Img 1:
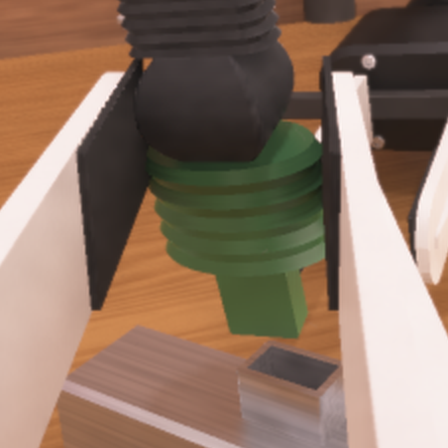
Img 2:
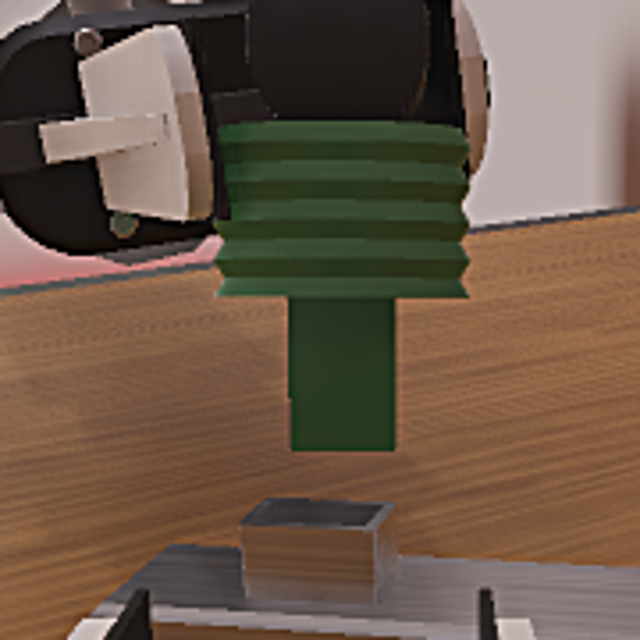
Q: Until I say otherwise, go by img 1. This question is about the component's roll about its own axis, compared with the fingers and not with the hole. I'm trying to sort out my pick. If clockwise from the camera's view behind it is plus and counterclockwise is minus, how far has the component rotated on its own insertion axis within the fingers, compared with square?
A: 16°
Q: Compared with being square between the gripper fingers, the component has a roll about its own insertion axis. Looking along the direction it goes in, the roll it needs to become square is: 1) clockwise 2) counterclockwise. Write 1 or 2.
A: 2
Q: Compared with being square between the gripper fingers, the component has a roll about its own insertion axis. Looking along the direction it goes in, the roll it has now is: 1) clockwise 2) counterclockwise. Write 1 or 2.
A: 1
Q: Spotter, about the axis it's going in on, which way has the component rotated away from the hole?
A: Counterclockwise
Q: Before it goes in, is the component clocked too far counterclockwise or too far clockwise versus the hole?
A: counterclockwise
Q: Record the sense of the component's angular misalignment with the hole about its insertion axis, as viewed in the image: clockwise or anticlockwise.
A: anticlockwise
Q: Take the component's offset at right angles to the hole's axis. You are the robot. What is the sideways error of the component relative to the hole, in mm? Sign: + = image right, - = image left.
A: -3.6 mm
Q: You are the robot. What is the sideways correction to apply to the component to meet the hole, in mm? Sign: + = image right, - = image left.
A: +3.6 mm
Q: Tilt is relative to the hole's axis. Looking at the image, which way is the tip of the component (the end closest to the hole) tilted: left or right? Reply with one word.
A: right
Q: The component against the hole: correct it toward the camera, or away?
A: toward the camera
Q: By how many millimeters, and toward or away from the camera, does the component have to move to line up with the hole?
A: 1.2 mm toward the camera.
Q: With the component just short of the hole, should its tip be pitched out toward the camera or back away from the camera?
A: Out toward the camera
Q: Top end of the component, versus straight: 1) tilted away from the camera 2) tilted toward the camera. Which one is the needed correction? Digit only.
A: 1
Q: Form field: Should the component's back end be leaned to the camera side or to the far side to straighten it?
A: The back end should be leaned 9° to the far side.
